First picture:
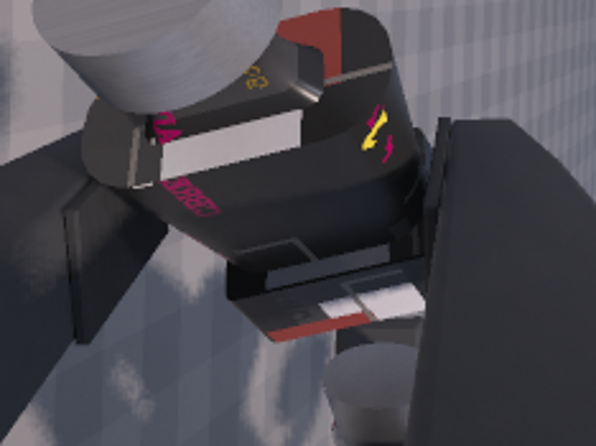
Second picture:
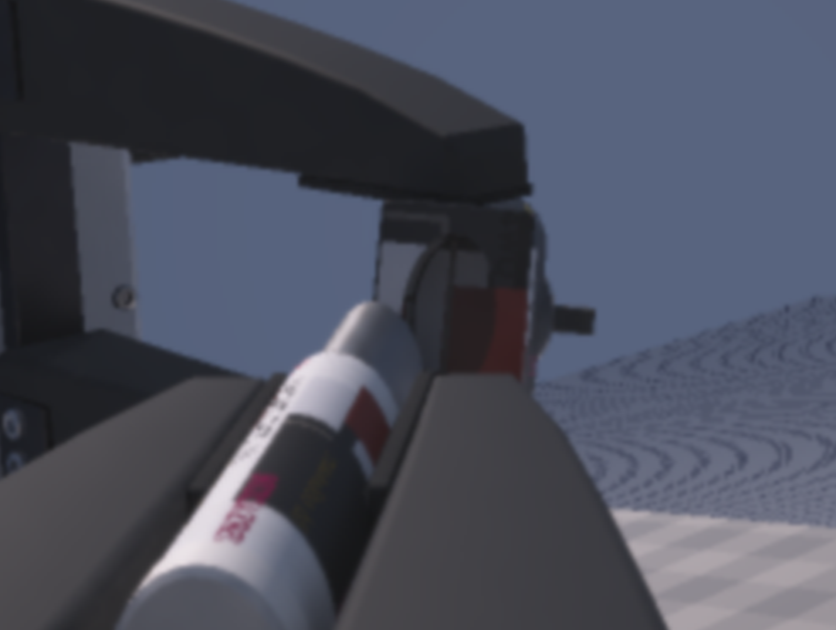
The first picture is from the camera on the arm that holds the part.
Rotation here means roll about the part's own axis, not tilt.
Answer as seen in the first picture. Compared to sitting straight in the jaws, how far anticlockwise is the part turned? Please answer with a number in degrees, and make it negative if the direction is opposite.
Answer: 5
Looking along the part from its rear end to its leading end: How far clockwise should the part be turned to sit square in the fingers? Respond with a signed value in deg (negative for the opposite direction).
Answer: 5
